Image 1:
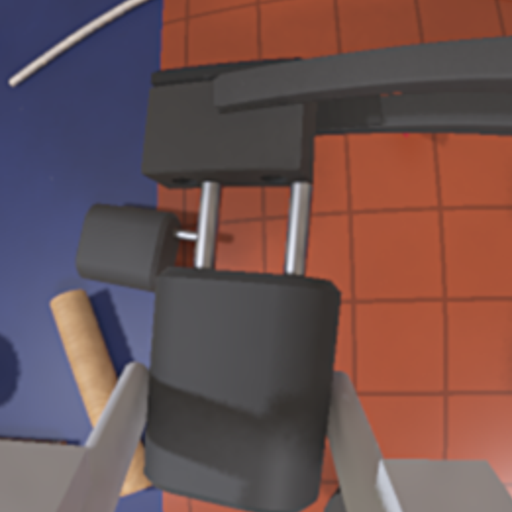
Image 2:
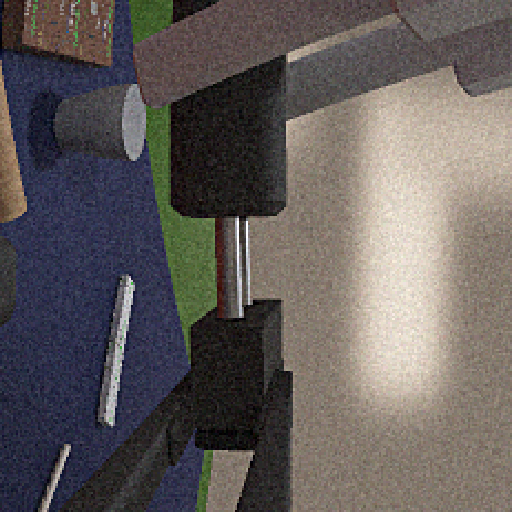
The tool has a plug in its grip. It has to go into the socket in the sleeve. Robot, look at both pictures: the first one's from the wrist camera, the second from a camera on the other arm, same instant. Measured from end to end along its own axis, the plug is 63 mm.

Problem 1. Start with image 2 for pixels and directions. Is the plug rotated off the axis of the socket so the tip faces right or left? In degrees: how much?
Right, 2°
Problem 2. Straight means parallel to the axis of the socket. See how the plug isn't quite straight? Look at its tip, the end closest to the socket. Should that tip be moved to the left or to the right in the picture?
Left
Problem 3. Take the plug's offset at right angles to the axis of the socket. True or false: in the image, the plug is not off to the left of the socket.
False
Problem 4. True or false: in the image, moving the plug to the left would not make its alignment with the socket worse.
False
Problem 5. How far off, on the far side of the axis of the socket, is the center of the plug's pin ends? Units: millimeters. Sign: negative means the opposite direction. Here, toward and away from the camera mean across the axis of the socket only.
-6.0
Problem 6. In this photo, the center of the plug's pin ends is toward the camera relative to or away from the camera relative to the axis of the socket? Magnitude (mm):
Toward, 6.0 mm
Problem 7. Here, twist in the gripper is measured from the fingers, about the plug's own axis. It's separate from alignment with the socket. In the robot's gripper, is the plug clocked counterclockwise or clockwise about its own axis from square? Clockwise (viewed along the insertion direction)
Counterclockwise
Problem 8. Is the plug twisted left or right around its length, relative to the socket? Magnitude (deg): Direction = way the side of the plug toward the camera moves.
Right, 4°
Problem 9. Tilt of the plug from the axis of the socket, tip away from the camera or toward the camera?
Toward
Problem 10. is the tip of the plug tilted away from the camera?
no
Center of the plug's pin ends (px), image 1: [256, 182]
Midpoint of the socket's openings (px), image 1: [227, 179]
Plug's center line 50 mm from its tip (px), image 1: [233, 431]
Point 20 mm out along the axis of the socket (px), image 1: [221, 277]
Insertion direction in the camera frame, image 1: [0.06, -1.00, -0.07]
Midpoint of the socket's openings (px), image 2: [241, 310]
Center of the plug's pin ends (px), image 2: [235, 312]
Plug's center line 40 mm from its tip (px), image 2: [232, 104]
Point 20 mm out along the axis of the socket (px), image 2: [241, 210]
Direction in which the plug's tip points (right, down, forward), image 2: [0.01, 0.99, 0.14]
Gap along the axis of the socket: 0.7 mm
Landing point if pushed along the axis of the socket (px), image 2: [235, 316]
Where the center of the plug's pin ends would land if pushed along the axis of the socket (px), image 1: [256, 178]
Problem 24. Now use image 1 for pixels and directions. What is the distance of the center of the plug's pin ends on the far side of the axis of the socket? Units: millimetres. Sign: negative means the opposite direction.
-1.9
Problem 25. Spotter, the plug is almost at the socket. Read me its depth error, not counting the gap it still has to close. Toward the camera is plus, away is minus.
+1.9 mm
